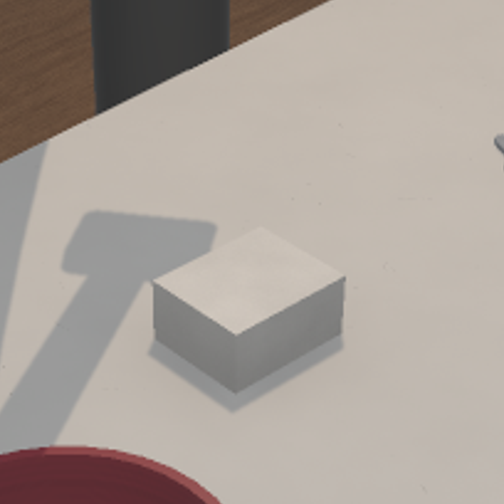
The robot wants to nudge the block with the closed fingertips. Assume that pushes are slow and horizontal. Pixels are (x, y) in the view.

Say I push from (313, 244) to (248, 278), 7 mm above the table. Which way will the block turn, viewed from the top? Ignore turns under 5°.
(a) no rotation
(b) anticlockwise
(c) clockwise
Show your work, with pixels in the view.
In the view, it goes mostly left.
The center of mass is at (248, 307). Projected to the push's height, it's at (248, 321).
The push's line passes above the center of mass.
Pushing left, above the center of mass, turns it counterclockwise.
Answer: b
